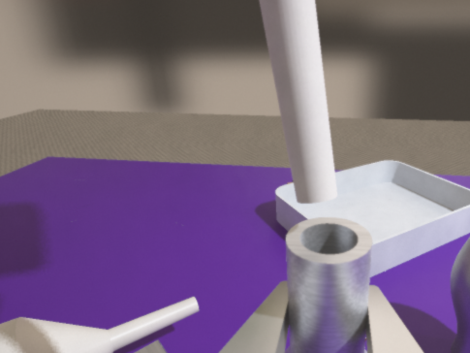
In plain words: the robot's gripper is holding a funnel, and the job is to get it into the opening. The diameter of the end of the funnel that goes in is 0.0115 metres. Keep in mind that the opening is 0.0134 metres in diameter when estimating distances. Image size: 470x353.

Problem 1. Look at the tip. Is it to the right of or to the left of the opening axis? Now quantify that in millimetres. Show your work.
Tip at x=317, y=198, opening at x=328, y=237
Gap along the axis ≈ 9.1 mm
Pushed straight in, it lands at x=316, y=233
Its miss has a component of 12.0 px to the left
Scale that way ≈ 4.31 px/mm
Offset = 12.0 / 4.31 = 2.8 mm
So: 2.8 mm left
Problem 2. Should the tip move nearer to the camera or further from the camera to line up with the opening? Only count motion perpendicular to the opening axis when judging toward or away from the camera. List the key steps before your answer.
Tip at x=317, y=198, opening at x=328, y=237
Gap along the axis ≈ 9.1 mm
Pushed straight in, it lands at x=316, y=233
Its miss has a component of 4.3 px further from the camera
Scale that way ≈ 2.28 px/mm
Offset = 4.3 / 2.28 = 1.9 mm
So: Nearer
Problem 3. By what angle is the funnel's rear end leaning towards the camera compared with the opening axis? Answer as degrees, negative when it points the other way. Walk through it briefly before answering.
If it were straight, the funnel would be seen about 64° from end-on
It's seen about 78° from end-on
Its rear end leans 78 - 64 = 14° further from the camera, so its tip points nearer to the camera
So: -14
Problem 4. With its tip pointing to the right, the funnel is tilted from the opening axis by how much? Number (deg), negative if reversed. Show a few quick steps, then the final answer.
Tip at x=317, y=198
30 mm back along its center line: x=296, y=60
If it were straight, that would be at x=317, y=57
The difference has a component of 22.8 px to the left
At about 4.95 px/mm, that's 22.8 / 4.95 = 4.6 mm
Its rear end leans asin(4.6 / 30) = 9° that way, so its tip points to the right
So: 9
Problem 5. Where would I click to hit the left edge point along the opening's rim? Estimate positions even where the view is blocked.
x=299, y=237
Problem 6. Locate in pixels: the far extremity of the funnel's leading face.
x=318, y=194
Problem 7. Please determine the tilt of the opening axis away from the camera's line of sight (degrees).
58
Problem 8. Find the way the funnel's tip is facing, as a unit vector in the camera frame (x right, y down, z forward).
[0.15, 0.98, 0.16]
